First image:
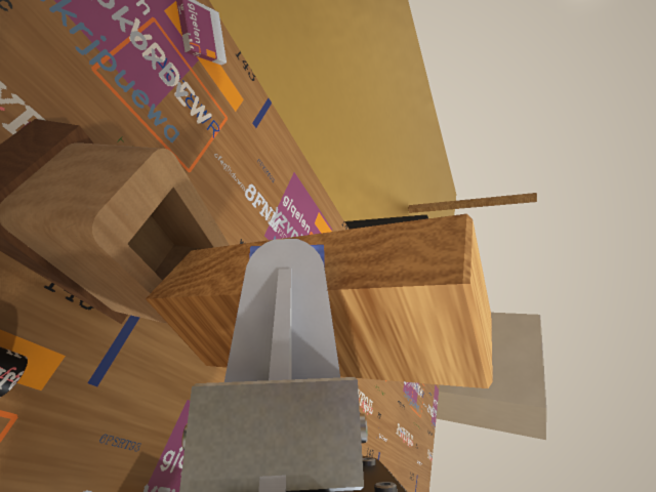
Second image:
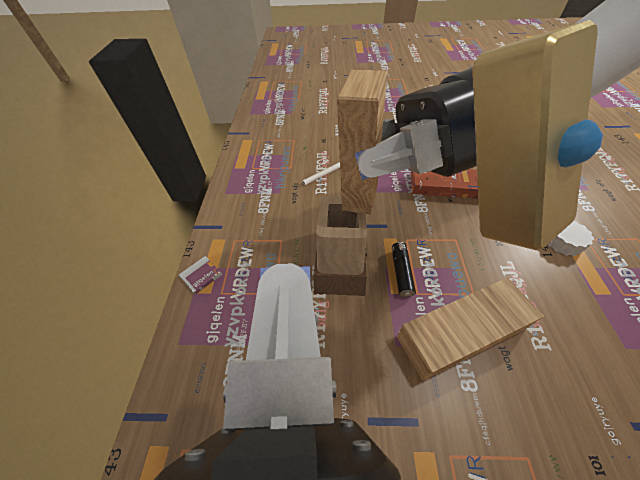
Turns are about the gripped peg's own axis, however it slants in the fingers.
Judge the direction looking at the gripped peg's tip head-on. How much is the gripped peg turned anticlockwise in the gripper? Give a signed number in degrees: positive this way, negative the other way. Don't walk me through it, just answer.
28
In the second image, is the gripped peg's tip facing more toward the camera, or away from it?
away
